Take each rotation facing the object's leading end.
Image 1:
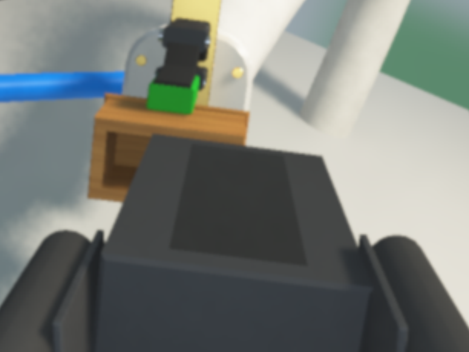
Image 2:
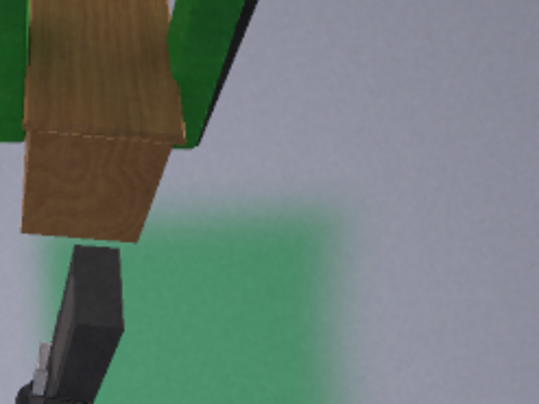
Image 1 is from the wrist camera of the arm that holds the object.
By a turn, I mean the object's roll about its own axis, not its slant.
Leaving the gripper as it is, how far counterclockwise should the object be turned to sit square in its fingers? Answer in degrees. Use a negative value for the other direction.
-7

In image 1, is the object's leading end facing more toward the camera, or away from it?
Away
